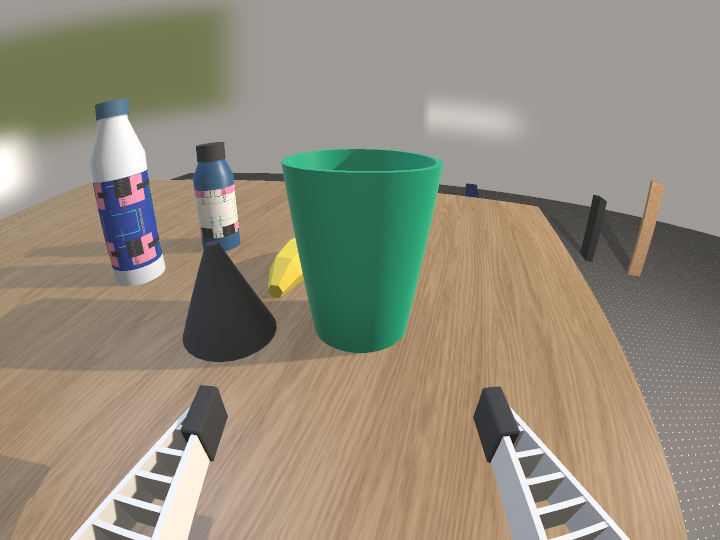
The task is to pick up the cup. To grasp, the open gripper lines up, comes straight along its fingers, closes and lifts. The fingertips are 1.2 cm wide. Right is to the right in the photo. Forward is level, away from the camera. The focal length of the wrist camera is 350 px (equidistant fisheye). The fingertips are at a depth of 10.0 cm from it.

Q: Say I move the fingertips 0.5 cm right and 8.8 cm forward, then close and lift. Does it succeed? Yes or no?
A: No
